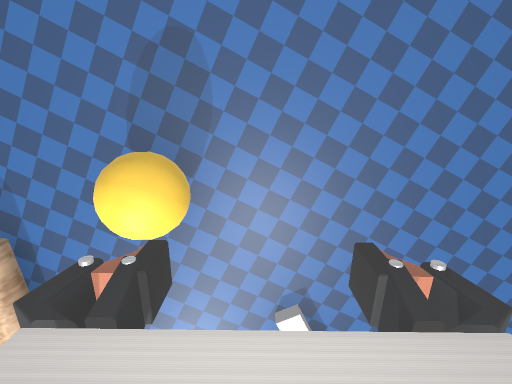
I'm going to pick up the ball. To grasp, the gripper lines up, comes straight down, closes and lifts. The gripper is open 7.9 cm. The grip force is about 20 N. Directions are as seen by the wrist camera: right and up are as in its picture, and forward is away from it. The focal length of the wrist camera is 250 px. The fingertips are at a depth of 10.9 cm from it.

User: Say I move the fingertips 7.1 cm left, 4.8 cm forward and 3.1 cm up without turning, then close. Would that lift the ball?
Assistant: Yes.

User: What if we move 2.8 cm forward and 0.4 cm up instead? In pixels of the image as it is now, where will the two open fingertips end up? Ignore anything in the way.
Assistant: (187, 241) and (331, 243)

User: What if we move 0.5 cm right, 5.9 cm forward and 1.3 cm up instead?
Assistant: (207, 218) and (325, 220)

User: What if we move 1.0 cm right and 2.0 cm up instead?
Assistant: (192, 217) and (372, 219)
